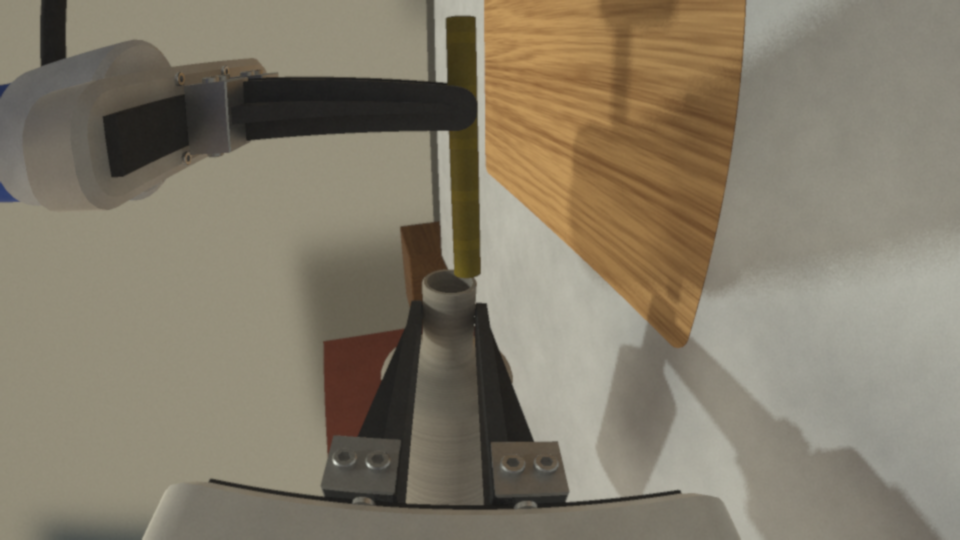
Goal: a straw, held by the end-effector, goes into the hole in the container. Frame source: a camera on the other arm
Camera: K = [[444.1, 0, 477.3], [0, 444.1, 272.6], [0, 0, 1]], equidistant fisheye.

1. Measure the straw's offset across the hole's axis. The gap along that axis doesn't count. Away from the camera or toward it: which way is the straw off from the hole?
toward
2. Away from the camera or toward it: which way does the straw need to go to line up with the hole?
away
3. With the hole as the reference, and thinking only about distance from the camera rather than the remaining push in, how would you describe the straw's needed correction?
Further from the camera
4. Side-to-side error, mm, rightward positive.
6.7 mm
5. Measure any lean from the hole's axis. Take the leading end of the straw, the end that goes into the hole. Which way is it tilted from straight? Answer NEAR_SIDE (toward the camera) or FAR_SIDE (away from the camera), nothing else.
NEAR_SIDE
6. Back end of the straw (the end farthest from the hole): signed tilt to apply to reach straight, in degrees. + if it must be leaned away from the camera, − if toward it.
-4°
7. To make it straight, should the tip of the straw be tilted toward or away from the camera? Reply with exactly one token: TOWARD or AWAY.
AWAY
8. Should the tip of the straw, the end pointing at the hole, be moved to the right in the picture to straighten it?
No
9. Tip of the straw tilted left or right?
Right
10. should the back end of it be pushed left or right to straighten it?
right
